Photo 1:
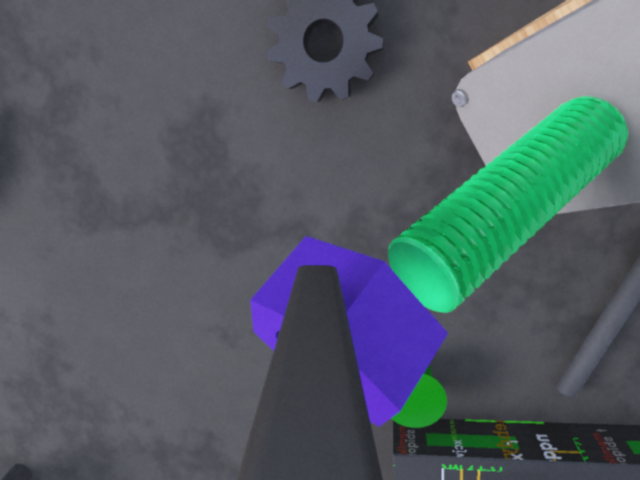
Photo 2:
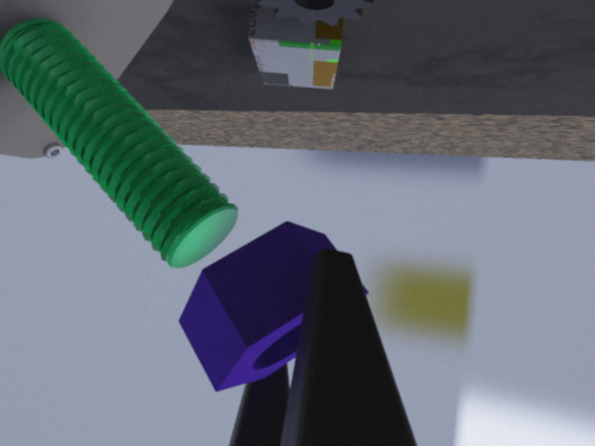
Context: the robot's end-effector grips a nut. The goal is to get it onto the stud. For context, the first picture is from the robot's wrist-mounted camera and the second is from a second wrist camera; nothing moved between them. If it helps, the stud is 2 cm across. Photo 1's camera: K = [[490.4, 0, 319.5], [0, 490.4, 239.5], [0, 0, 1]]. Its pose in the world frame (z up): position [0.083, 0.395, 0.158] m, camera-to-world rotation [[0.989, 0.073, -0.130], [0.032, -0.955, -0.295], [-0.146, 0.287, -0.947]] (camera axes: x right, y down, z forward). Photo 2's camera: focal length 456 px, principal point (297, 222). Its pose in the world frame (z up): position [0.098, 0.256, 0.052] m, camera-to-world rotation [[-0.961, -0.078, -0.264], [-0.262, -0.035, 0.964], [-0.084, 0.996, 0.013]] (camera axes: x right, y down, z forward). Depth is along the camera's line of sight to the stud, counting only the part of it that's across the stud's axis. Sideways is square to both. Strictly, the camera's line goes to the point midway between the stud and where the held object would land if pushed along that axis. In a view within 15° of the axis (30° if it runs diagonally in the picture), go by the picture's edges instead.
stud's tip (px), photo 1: (419, 277)
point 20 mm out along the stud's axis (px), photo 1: (352, 336)
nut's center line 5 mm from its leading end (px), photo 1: (353, 318)
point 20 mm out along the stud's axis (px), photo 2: (266, 306)
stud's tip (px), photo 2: (206, 239)
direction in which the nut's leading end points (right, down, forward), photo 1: [0.58, -0.69, 0.43]
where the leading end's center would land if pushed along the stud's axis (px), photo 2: (217, 234)
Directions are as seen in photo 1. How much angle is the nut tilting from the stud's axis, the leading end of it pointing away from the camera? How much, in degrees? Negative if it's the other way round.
1
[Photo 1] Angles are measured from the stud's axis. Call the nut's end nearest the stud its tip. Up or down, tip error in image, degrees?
Up 12°
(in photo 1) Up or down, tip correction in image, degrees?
Down 12°
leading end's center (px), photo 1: (366, 299)
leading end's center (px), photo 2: (254, 274)
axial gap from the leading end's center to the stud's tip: 12.6 mm
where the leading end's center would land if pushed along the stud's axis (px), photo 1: (408, 264)
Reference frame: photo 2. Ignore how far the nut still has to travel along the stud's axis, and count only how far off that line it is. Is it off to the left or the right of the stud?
right
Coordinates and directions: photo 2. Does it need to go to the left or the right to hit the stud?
left
